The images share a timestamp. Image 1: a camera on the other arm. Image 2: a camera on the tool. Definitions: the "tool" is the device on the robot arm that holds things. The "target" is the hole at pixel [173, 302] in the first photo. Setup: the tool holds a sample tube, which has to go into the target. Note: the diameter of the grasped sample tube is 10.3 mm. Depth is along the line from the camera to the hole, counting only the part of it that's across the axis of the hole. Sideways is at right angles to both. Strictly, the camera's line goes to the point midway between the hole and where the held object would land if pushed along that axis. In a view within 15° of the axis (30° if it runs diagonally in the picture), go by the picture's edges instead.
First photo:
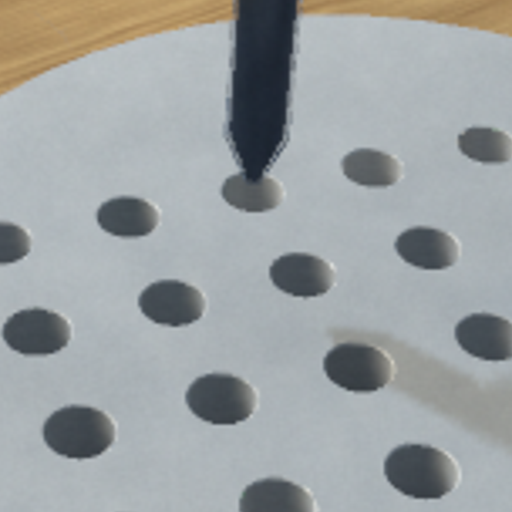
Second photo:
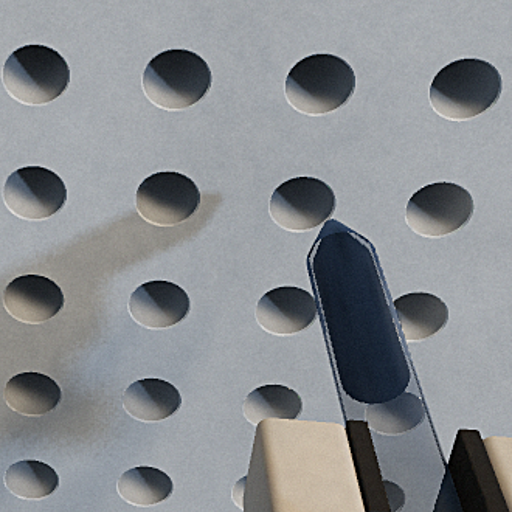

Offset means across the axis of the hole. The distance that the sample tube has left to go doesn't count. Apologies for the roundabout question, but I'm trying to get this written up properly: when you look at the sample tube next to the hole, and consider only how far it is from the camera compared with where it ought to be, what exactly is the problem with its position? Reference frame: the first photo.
It's too far from the camera
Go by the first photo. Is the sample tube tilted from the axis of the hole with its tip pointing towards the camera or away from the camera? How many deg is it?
0 degrees
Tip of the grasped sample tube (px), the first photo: (252, 181)
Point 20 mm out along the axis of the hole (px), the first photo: (177, 210)
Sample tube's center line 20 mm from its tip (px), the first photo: (261, 79)
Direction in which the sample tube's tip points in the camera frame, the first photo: [-0.02, 0.72, 0.69]
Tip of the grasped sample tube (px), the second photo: (331, 226)
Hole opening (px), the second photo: (319, 85)
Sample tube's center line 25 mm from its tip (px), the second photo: (360, 326)
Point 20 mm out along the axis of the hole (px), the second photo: (338, 144)
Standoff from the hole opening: 22.9 mm
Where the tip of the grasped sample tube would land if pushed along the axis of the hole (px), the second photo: (310, 152)
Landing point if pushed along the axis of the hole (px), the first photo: (244, 286)
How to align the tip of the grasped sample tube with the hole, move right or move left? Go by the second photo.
Right
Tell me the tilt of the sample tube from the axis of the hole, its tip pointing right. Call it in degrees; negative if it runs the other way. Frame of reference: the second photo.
0
